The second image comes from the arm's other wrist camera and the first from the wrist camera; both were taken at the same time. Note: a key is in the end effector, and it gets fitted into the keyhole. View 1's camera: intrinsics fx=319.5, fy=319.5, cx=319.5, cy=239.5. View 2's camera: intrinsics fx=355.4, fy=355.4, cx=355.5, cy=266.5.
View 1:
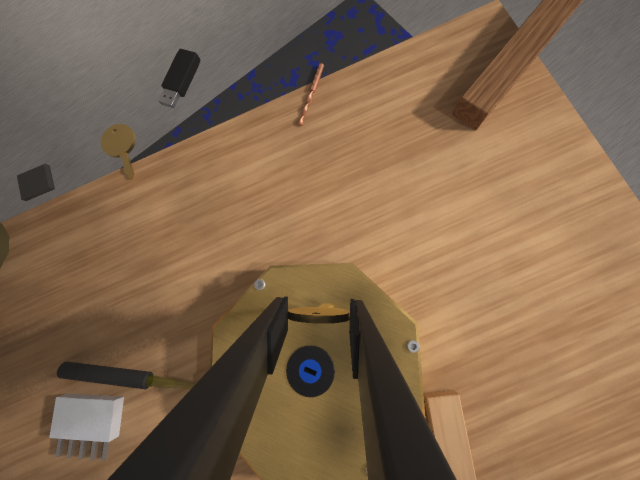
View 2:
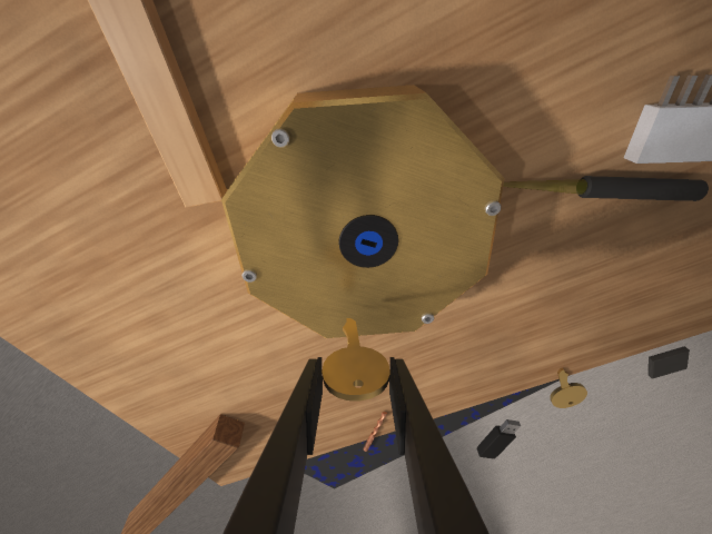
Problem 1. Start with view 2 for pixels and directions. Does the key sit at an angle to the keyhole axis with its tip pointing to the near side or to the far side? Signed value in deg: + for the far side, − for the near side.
6
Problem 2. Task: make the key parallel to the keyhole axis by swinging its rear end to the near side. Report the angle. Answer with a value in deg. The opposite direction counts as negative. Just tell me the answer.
-6
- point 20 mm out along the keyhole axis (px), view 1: (305,379)
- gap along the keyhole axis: 10.5 mm
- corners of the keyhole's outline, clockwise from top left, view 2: (362,238), (377,242), (375,247), (360,243)
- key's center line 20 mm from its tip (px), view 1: (323,310)
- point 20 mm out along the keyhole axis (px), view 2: (373,267)
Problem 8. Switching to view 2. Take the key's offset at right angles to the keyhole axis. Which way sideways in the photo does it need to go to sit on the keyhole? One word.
right
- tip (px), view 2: (348,319)
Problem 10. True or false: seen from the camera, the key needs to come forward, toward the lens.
True
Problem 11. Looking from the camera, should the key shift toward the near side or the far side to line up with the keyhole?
Near side
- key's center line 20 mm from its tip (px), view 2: (352,346)
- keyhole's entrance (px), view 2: (368,243)
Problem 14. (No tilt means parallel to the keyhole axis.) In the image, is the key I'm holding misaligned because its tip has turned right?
No
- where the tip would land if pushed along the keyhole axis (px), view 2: (347,306)
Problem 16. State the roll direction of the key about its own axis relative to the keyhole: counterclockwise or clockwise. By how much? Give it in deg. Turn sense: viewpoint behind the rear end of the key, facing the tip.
19° counterclockwise
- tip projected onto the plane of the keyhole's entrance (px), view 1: (330,305)
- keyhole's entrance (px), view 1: (310,371)
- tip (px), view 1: (329,305)
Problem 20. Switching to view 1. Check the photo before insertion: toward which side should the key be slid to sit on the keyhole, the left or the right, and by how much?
The left, 11.6 mm
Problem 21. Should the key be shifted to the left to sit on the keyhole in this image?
Yes
